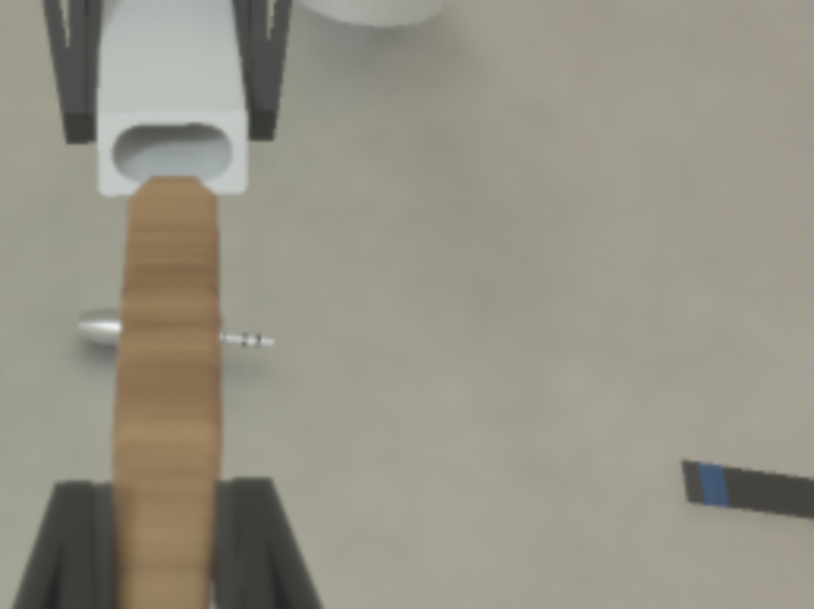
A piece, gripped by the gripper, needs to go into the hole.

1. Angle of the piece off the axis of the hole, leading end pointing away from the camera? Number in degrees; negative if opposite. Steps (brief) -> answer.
Leading end at (173, 183)
50 mm back along its center line: (165, 495)
If it were straight, that would be at (186, 505)
The difference has a component of 9.7 px towards the camera
At about 10.5 px/mm, that's 9.7 / 10.5 = 0.9 mm
Its tail end leans asin(0.9 / 50) = 1° that way, so its leading end points away from the camera
Answer: 1

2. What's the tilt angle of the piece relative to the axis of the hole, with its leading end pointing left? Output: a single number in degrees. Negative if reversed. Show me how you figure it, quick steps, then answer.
Leading end at (173, 183)
50 mm back along its center line: (165, 495)
If it were straight, that would be at (186, 505)
The difference has a component of 20.7 px left
At about 13.27 px/mm, that's 20.7 / 13.27 = 1.6 mm
Its tail end leans asin(1.6 / 50) = 2° that way, so its leading end points right
Answer: -2

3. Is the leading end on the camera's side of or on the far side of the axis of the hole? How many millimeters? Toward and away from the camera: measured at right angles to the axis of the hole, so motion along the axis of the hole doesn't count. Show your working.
Leading end at (173, 183), hole at (172, 153)
Gap along the axis ≈ 12.5 mm
Pushed straight in, it lands at (171, 125)
Its miss has a component of 28.2 px towards the camera
Scale that way ≈ 8.47 px/mm
Offset = 28.2 / 8.47 = 3.3 mm
Answer: camera's side, 3.3 mm
